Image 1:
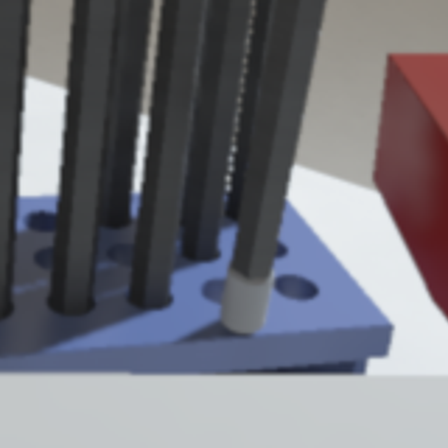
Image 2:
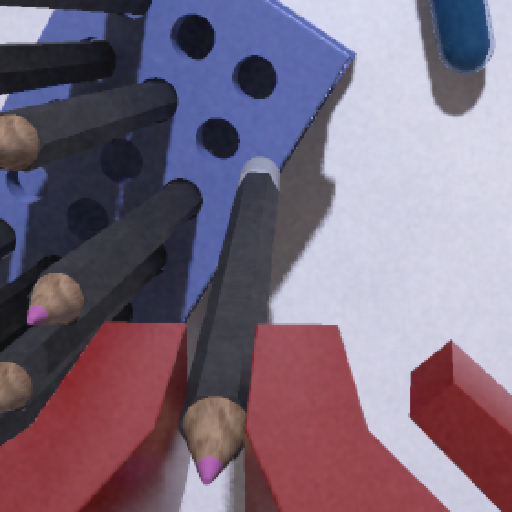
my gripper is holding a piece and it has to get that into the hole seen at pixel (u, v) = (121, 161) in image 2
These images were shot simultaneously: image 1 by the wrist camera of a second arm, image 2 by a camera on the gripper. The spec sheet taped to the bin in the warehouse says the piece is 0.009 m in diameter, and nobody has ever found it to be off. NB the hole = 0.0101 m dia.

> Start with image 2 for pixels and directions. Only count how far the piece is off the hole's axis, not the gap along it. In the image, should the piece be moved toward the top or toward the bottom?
Top
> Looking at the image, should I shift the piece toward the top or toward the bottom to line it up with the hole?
Shift it toward the top of the image.
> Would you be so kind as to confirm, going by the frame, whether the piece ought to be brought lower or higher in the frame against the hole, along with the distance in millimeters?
Higher, 3 mm
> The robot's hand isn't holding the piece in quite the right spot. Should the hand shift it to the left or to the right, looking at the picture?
It should shift it to the left.
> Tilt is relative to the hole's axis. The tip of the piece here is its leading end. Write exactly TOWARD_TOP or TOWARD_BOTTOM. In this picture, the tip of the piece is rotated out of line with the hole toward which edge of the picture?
TOWARD_TOP
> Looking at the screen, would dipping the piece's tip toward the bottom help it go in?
Yes
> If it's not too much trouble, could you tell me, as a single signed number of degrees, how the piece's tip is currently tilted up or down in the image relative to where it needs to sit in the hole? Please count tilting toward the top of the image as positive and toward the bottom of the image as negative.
+5°
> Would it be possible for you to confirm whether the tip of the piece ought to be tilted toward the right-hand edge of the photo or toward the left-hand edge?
It ought to be tilted toward the right-hand edge.
